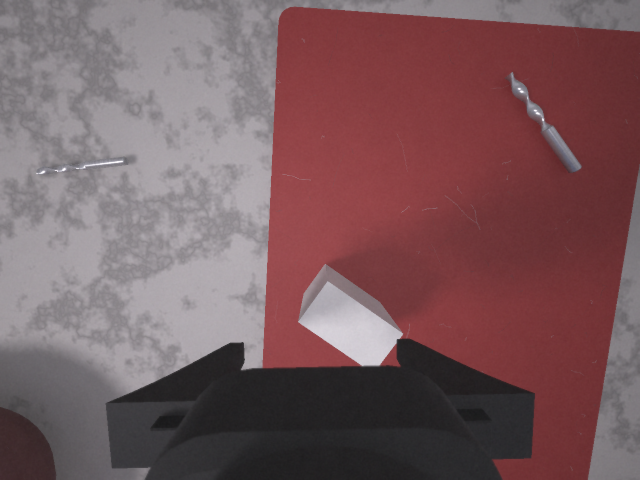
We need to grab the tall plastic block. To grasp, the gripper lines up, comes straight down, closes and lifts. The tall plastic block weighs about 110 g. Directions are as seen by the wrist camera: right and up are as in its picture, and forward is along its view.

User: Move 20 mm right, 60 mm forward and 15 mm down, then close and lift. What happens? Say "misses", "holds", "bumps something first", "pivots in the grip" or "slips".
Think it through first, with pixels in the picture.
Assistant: Open fingertips: [292, 336] and [398, 334]
Their height above the table: 28 mm
Way in: clear.
The fingers overlap it by 35 mm from their tips.
They meet a corner or a slope.
That's too steep for friction to hold.
Answer: slips

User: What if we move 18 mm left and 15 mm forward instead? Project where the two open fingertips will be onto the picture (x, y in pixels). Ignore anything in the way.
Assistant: [223, 340] and [360, 337]

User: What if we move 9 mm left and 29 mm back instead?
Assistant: [203, 381] and [395, 377]

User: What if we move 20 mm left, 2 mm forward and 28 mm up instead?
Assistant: [210, 300] and [360, 297]

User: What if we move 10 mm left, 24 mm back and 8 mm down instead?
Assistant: [206, 392] and [390, 388]

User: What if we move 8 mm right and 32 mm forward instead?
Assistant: [270, 330] and [394, 328]

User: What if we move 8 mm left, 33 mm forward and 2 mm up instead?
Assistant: [247, 327] and [370, 324]

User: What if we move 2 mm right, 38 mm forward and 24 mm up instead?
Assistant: [263, 293] and [383, 290]

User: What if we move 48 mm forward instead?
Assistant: [263, 323] and [376, 320]
